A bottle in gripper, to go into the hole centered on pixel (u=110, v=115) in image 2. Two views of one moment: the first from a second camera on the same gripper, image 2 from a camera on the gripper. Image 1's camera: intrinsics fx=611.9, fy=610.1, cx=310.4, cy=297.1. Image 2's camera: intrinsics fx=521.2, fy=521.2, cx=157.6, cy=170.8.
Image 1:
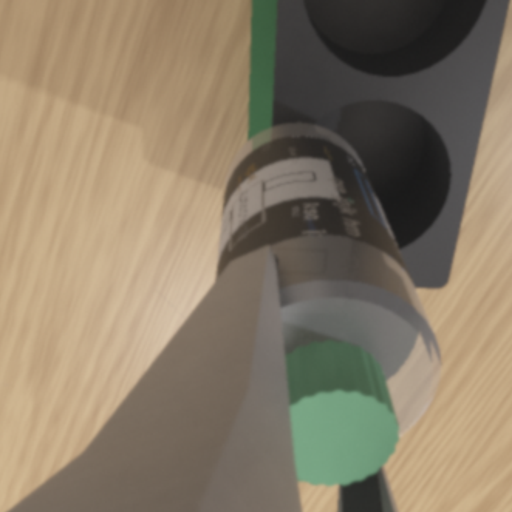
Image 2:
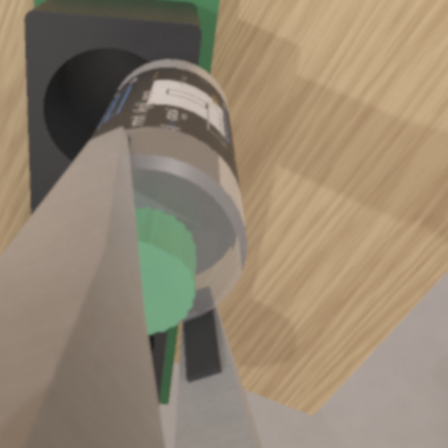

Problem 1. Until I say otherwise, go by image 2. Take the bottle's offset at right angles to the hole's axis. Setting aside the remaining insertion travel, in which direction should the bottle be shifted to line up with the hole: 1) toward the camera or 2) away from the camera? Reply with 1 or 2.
2
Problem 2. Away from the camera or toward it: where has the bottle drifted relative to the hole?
Toward it
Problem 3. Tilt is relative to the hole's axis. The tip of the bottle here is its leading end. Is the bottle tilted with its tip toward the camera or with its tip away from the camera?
It's tilted 2° with its tip away from the camera.
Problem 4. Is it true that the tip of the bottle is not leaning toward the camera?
Yes
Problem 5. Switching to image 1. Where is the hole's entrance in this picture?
(369, 184)
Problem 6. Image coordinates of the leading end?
(295, 190)
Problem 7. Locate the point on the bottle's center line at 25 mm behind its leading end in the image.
(301, 229)
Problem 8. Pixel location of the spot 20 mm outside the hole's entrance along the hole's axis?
(378, 210)
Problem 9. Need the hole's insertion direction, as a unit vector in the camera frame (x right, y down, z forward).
[-0.04, -0.50, 0.86]
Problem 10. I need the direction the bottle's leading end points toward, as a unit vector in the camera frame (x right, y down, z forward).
[-0.08, -0.53, 0.84]
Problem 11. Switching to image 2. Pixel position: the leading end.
(170, 115)
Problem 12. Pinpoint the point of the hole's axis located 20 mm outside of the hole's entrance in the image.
(102, 136)
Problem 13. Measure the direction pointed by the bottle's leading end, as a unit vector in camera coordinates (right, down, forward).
[0.08, -0.41, 0.91]
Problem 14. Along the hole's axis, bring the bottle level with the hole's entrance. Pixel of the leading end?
(170, 113)
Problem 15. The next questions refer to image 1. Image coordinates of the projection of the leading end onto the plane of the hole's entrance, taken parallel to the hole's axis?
(295, 187)
